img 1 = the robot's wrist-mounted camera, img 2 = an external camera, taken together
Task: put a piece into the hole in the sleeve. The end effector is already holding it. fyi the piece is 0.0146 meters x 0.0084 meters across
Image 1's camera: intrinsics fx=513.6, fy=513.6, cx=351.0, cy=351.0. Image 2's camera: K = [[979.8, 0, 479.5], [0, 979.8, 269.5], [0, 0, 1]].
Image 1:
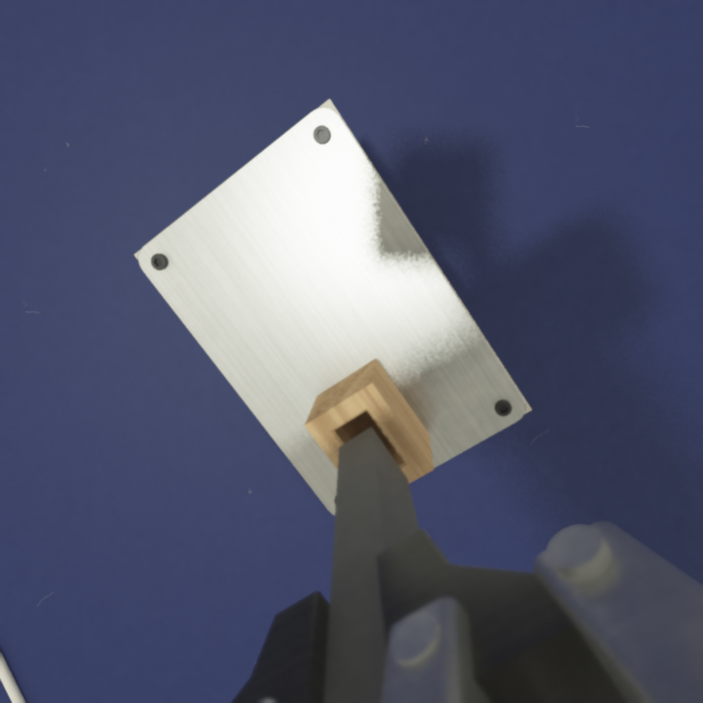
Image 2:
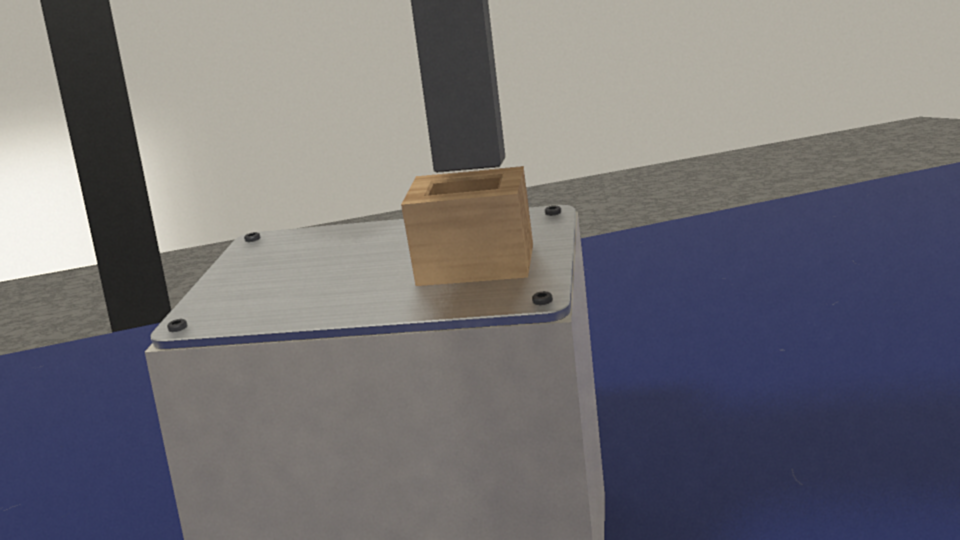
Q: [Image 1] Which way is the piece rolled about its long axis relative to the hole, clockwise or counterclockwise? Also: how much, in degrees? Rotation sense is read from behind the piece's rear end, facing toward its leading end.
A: 1 deg clockwise
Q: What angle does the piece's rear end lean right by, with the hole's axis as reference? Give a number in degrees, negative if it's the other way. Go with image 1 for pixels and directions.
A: +5
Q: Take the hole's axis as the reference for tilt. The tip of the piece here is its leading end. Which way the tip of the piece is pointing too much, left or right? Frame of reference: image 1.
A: It points too much to the left.
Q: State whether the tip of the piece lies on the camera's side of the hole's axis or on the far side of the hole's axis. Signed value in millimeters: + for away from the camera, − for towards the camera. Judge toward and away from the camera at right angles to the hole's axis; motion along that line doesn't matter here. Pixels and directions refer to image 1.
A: +1.4
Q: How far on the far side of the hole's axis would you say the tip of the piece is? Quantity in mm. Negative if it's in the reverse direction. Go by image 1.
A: +1.4
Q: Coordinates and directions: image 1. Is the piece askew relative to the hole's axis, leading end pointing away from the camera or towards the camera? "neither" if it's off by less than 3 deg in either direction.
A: Away
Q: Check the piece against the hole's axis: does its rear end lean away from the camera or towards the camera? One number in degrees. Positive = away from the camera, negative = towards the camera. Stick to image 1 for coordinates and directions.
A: -4
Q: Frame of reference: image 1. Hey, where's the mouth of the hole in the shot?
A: (369, 447)
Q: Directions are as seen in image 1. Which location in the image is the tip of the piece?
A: (373, 462)
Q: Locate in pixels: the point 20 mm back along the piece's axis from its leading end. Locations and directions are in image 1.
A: (378, 509)
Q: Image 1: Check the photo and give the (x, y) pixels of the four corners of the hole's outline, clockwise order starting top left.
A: (333, 431), (366, 411), (404, 463), (371, 482)
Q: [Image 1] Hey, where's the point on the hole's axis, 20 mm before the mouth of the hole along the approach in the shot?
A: (363, 495)
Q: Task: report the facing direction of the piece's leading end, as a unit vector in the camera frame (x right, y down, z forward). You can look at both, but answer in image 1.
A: [0.00, -0.22, 0.98]
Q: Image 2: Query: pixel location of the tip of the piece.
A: (470, 166)
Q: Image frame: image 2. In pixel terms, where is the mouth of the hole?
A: (464, 184)
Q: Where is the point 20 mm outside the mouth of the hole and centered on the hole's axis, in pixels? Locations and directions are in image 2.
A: (450, 94)
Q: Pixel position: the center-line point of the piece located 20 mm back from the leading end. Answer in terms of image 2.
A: (458, 73)
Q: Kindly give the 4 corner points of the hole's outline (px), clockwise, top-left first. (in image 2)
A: (433, 181), (500, 174), (496, 188), (426, 194)
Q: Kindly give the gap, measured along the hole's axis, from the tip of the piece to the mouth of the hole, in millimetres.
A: 3.9
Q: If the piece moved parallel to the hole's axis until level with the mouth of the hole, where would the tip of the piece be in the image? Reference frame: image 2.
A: (472, 183)
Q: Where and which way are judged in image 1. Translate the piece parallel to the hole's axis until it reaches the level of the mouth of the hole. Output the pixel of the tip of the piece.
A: (374, 453)
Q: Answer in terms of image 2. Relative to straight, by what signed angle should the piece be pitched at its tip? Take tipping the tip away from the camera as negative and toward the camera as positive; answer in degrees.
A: -6°
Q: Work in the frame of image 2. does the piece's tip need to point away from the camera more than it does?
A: yes
